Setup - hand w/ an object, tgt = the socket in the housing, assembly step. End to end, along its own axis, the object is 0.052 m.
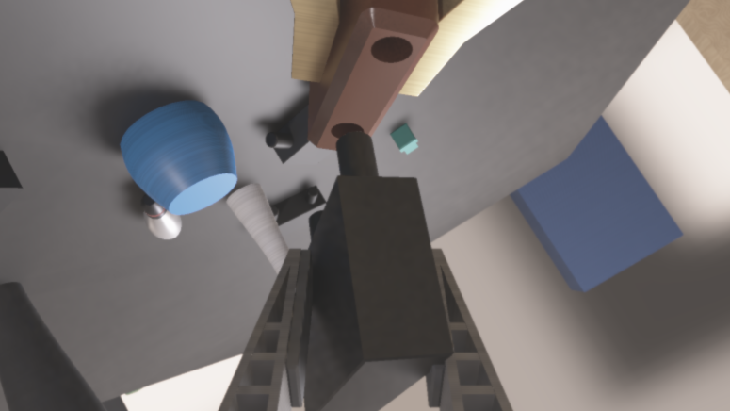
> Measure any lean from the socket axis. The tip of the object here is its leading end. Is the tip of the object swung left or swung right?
It's swung left.
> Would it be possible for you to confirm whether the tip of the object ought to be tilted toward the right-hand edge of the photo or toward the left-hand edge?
It ought to be tilted toward the right-hand edge.
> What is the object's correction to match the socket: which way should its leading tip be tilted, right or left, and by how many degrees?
Right, 8 degrees
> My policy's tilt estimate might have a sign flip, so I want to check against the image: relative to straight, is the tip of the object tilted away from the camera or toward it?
The tip is tilted away from the camera.
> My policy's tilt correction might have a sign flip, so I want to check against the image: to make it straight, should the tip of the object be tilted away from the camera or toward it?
The tip should be tilted toward the camera.
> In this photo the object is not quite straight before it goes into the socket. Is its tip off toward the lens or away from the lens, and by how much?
Away from the lens, 7°
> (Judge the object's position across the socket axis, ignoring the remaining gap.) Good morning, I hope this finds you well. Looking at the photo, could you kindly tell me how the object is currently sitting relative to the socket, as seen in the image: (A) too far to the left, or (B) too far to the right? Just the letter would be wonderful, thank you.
A
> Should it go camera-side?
Yes.
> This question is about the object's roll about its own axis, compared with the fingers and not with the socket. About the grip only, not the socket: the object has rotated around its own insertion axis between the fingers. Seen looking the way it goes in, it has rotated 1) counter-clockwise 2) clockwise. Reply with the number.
2
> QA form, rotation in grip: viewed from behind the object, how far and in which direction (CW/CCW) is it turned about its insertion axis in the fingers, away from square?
15° CW
